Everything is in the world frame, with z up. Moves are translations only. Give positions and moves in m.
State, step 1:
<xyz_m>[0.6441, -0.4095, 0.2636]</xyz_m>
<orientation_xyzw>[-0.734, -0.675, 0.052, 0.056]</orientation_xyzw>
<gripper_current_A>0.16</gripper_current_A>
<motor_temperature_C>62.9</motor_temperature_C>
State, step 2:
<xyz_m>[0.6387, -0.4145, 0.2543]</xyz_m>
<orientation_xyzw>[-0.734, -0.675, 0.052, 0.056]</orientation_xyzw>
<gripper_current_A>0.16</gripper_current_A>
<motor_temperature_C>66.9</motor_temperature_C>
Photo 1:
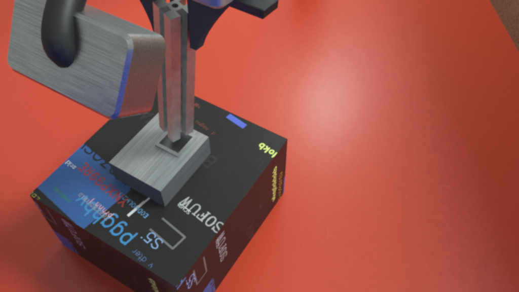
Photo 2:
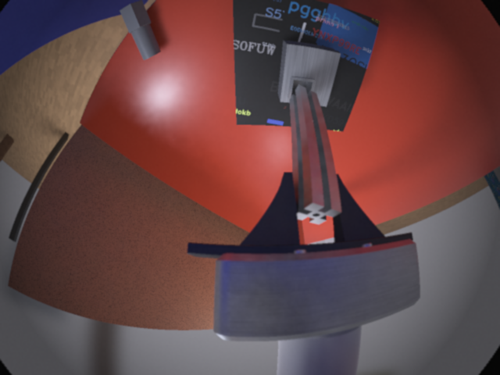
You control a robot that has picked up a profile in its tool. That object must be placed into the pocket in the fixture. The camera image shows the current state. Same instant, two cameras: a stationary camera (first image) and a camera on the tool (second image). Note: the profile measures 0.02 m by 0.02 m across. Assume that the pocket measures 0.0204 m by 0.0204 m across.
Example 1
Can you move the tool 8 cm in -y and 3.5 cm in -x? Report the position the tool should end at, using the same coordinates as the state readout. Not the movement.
[0.6037, -0.4945, 0.2543]
